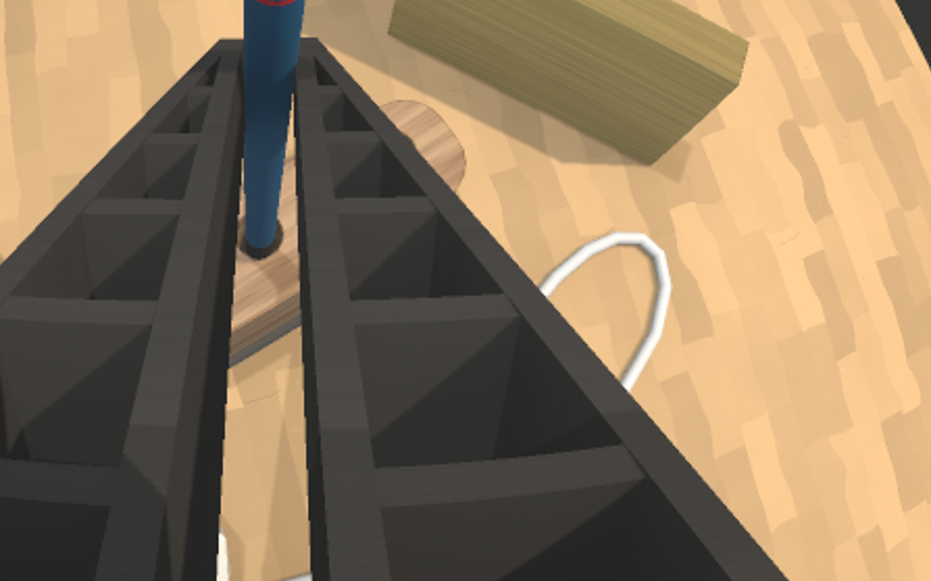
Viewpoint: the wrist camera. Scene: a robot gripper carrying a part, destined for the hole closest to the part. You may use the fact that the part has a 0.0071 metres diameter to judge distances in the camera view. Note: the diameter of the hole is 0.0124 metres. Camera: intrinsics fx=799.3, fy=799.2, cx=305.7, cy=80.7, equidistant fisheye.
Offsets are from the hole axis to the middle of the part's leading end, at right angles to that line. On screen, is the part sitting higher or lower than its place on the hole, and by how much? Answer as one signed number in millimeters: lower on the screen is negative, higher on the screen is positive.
-4 mm
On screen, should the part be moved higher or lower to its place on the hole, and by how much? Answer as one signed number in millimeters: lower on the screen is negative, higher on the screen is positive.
+4 mm
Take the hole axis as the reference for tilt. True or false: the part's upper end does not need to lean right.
true
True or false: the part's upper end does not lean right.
false
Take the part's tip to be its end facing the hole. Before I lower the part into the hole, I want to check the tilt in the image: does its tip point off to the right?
No
